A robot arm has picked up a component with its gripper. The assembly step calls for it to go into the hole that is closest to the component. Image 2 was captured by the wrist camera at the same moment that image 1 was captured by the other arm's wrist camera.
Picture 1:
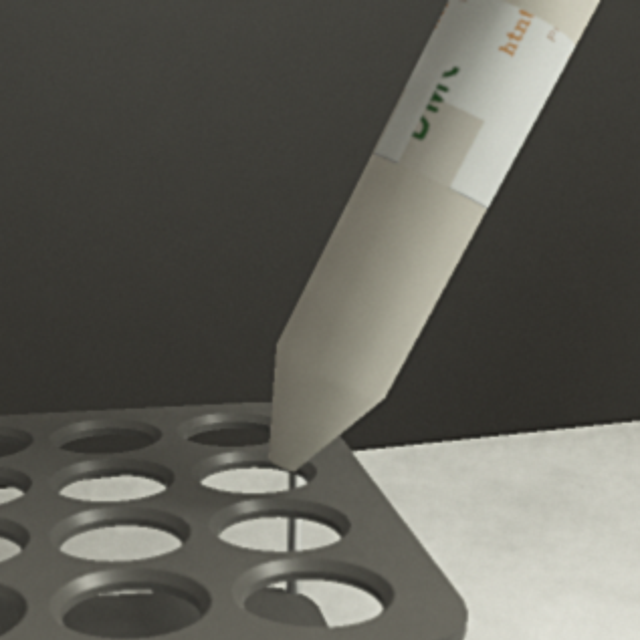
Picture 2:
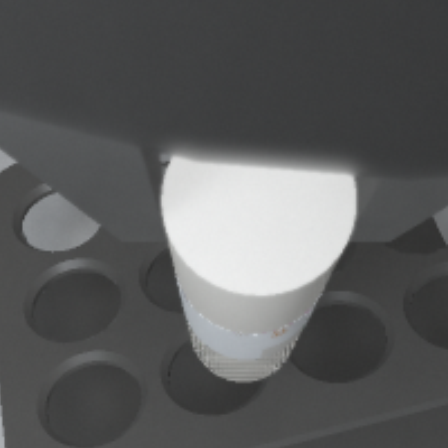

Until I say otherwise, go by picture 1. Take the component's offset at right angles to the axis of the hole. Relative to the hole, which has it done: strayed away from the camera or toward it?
away
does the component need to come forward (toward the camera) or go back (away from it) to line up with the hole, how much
forward, 8.4 mm
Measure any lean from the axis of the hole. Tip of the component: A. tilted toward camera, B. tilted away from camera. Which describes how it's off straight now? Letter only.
A
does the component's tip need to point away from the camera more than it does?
yes
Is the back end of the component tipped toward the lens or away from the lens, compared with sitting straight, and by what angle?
Away from the lens, 5°
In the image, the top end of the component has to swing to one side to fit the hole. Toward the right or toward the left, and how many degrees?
Toward the left, 26°
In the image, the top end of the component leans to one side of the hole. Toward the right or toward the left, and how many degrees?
Toward the right, 26°
